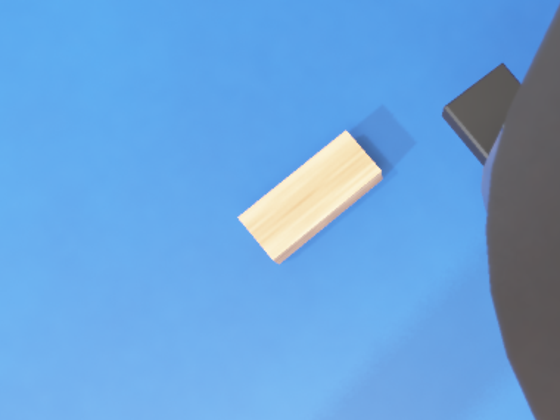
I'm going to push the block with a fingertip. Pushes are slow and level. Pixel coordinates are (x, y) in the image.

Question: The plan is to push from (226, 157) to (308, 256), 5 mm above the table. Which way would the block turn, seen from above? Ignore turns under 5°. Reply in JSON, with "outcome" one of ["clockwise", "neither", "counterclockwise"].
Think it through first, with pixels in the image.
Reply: In the image, it goes mostly down.
The center of mass is at (312, 197).
The push's line passes left of the center of mass.
Pushing down, left of the center of mass, turns it counterclockwise.
Answer: {"outcome": "counterclockwise"}
